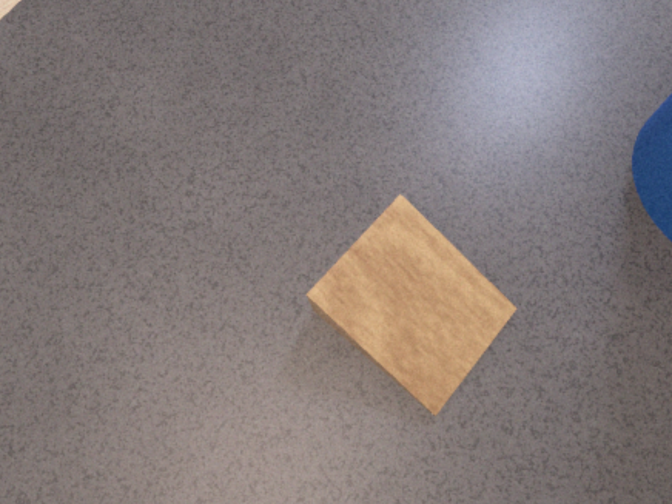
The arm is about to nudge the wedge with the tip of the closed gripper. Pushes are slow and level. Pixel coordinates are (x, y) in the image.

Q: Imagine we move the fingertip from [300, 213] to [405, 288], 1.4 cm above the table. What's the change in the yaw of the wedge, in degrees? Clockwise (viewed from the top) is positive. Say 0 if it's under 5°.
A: 0

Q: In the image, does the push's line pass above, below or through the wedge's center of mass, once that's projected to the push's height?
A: Through it

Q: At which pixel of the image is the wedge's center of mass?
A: [400, 292]
